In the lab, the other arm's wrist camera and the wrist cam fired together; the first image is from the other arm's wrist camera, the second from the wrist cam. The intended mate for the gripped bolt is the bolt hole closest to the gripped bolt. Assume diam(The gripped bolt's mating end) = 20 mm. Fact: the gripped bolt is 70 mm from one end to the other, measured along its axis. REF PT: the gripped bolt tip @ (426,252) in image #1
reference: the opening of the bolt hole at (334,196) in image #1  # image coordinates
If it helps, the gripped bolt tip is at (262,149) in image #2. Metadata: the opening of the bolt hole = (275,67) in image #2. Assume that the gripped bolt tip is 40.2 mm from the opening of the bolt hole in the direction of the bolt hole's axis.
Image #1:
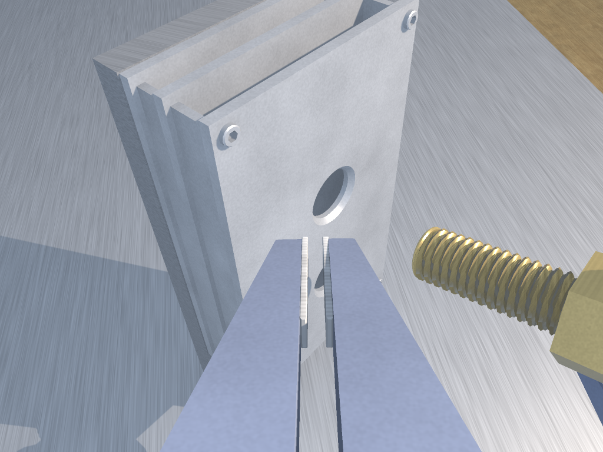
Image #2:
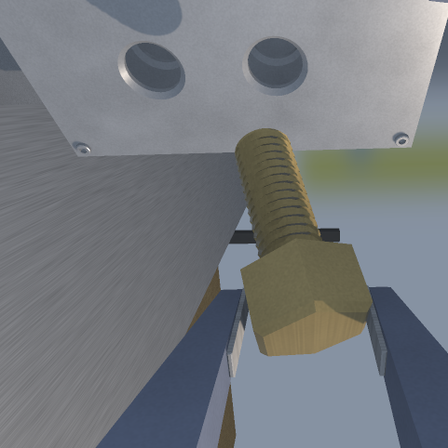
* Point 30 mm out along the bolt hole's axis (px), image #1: (399,234)
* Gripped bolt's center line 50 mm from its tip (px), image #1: (576,308)
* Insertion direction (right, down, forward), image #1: [-0.73, -0.48, 0.48]
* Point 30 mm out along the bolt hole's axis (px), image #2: (273,122)
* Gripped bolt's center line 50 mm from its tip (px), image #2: (297,272)
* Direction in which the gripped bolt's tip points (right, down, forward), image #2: [-0.23, -0.86, 0.46]
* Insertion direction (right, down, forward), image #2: [0.00, -0.88, 0.48]
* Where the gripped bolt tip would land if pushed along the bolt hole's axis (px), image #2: (265,73)
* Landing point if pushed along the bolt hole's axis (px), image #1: (338,200)
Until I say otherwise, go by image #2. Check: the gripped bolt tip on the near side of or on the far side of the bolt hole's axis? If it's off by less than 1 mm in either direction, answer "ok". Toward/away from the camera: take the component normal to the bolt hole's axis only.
Far side
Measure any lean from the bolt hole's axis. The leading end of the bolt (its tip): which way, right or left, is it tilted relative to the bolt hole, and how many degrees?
Left, 14°
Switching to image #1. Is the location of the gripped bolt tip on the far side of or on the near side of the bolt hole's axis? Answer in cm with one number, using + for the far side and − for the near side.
+0.4
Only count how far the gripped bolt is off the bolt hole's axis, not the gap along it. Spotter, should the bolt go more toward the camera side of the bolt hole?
Yes
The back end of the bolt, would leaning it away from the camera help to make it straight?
Yes
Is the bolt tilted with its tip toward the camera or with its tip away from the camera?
It's tilted 10° with its tip away from the camera.
